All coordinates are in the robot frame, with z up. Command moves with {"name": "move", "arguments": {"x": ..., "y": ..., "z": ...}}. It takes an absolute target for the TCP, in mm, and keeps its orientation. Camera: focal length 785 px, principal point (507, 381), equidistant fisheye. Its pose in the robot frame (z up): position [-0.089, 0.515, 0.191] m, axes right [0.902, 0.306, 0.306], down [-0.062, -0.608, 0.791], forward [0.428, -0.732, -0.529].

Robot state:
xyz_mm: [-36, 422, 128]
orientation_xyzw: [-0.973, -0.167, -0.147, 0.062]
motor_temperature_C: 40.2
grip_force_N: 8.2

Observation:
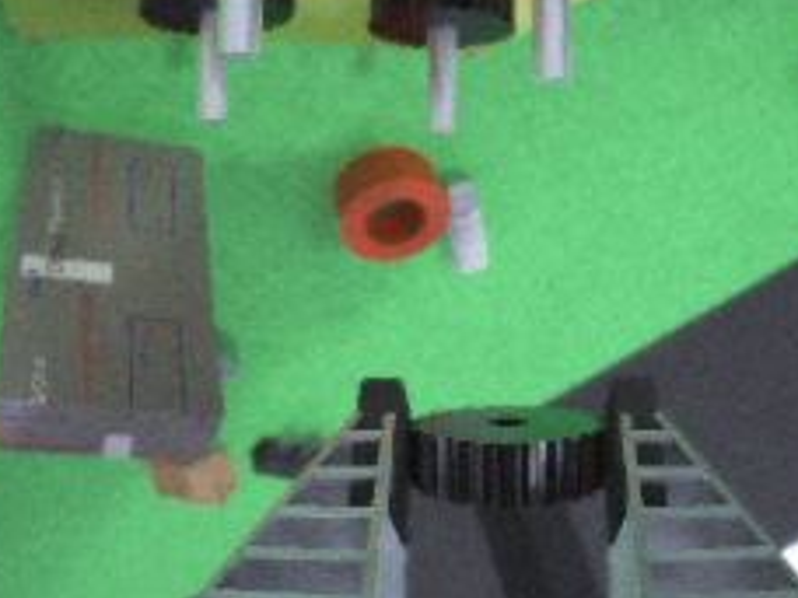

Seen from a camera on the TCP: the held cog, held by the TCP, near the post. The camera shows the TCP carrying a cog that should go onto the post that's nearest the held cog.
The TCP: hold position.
{"name": "move", "arguments": {"x": -36, "y": 422, "z": 128}}
